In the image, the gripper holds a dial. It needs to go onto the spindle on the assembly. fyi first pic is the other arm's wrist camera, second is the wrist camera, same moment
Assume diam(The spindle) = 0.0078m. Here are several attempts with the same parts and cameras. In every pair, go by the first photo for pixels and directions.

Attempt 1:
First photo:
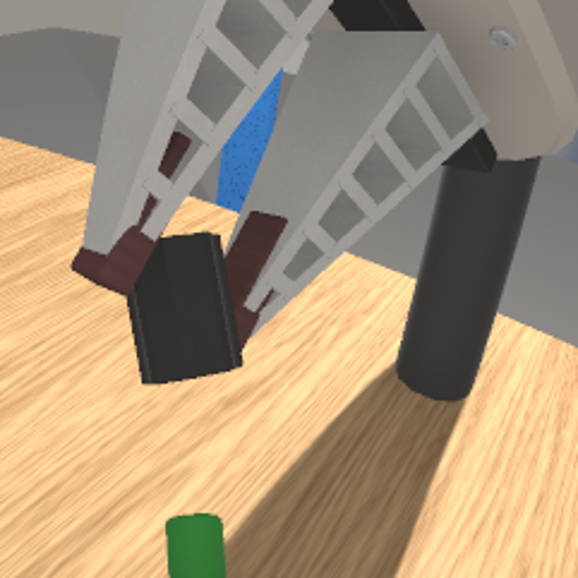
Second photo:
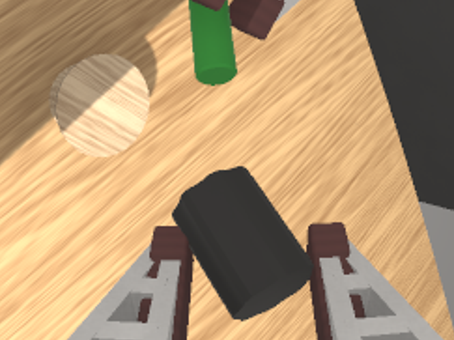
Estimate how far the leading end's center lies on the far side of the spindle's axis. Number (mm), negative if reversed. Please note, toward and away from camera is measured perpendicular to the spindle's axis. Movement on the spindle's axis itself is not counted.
2.9
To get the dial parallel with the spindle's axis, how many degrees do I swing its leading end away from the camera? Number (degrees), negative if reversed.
-24
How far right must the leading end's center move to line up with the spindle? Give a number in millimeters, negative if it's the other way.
-1.3
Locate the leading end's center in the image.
(193, 376)

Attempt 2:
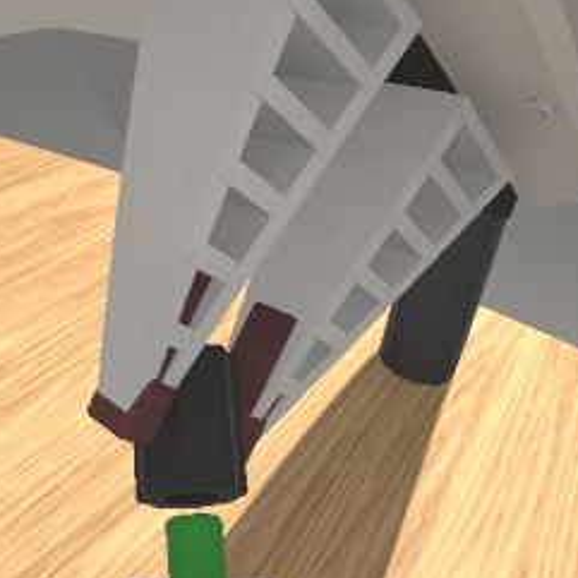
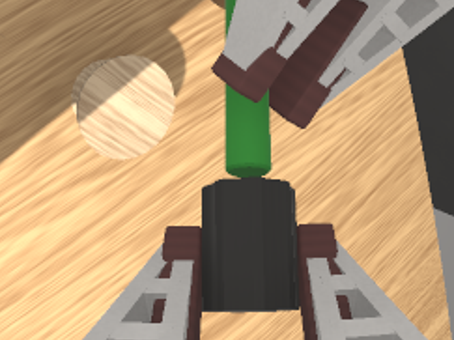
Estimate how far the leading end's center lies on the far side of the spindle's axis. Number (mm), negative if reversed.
0.0
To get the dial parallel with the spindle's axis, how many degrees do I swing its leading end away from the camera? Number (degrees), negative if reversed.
0
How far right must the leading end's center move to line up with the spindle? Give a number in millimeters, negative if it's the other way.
0.0
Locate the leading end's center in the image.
(192, 498)

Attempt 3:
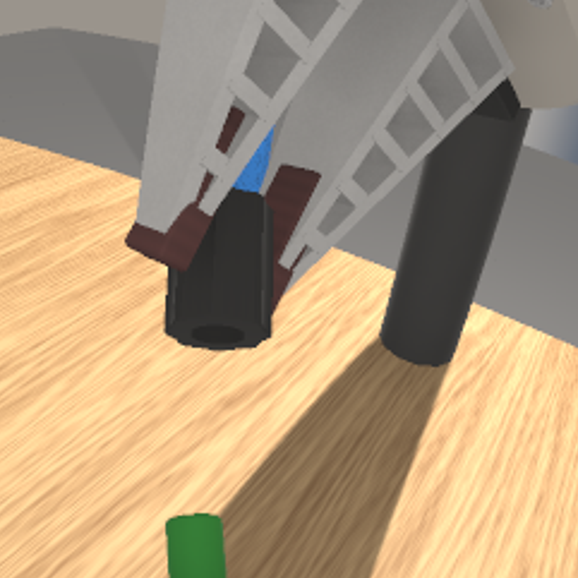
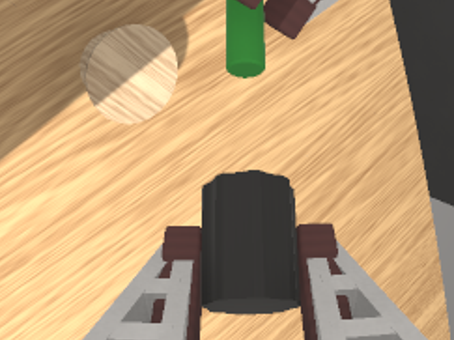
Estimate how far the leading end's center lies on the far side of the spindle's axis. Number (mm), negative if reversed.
-4.0
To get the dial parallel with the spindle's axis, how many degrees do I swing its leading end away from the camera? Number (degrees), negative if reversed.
-5
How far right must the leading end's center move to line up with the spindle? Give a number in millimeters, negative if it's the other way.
-5.2
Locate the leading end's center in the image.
(217, 335)

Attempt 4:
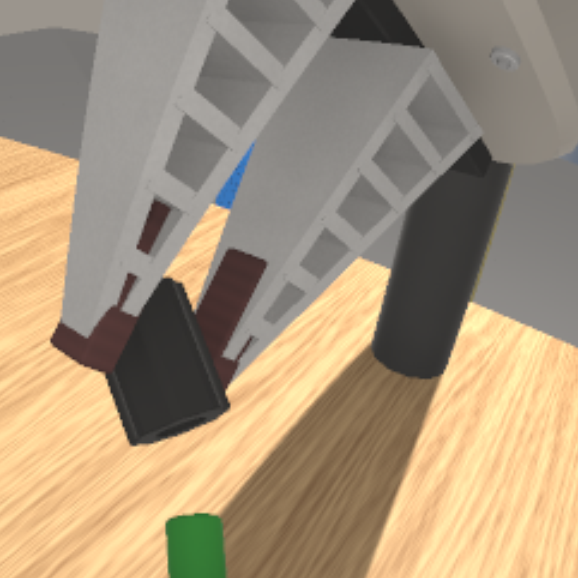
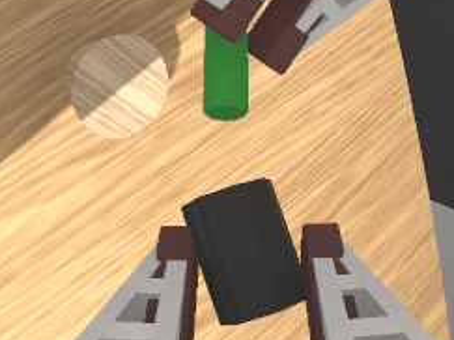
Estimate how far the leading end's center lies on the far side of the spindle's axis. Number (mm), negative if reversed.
0.9
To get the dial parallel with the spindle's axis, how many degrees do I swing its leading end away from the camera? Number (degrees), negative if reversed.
-9
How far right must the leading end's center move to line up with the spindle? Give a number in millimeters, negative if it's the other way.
0.9
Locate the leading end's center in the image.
(180, 427)

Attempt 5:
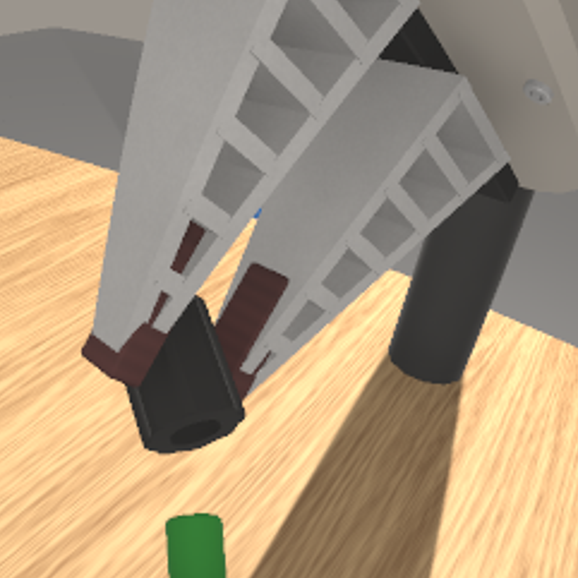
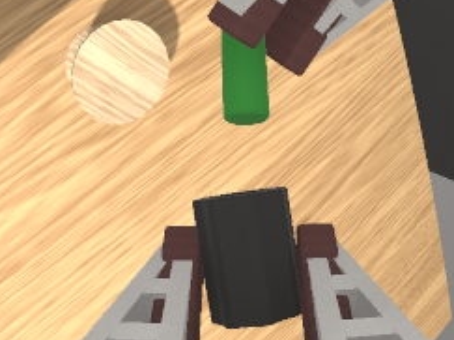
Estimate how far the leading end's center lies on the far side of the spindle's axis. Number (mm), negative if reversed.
1.3
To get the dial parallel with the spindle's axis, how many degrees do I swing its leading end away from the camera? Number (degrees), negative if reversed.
3
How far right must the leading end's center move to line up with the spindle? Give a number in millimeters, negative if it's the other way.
-1.1
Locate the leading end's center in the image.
(195, 433)

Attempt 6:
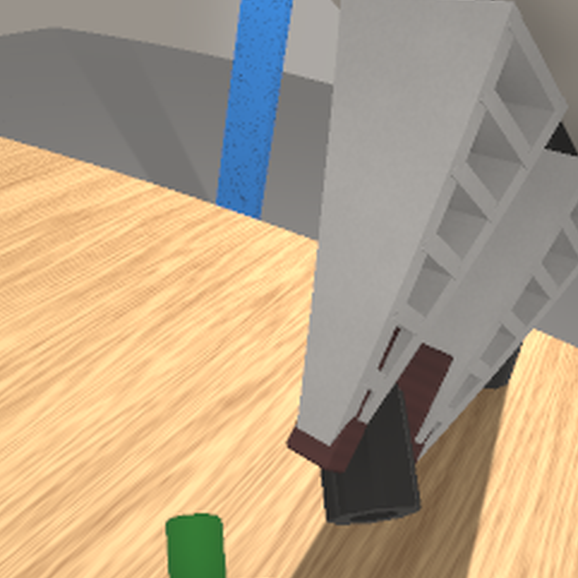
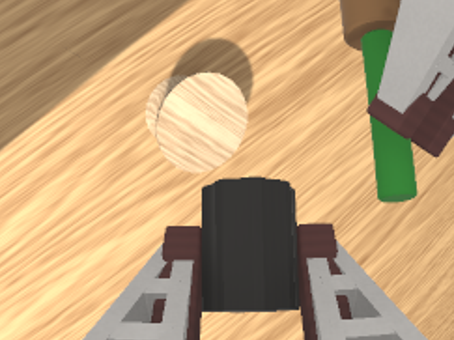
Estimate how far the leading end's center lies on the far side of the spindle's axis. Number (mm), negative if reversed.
16.8
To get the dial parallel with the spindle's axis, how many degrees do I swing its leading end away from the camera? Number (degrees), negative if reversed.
0
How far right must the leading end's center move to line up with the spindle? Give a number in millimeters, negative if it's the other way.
-26.4
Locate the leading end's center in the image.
(374, 516)
